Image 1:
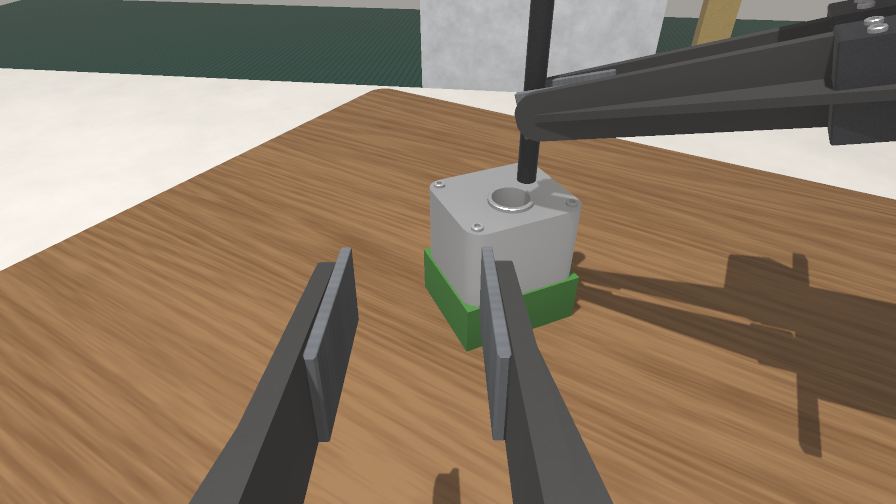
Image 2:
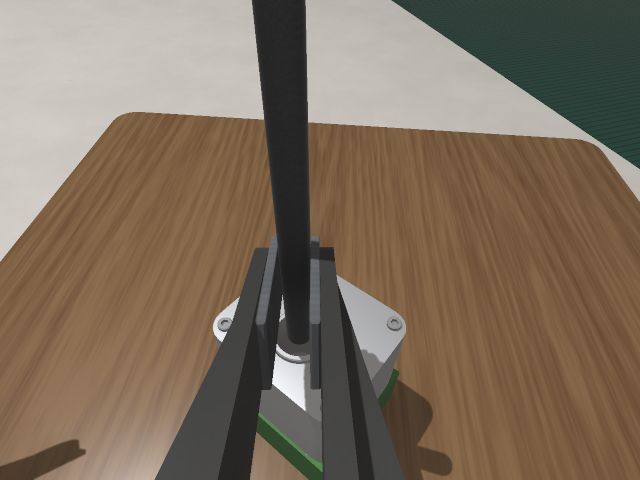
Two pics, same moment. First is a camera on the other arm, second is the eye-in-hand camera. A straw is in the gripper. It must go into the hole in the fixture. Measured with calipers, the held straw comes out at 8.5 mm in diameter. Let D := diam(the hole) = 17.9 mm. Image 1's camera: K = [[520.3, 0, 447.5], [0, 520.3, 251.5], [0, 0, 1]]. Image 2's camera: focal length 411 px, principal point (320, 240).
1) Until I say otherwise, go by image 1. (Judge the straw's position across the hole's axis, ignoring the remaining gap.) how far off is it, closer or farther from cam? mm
closer, 1.8 mm

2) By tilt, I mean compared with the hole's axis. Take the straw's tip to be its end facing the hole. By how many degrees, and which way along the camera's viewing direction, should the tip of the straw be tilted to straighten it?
2° toward the camera

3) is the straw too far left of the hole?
no
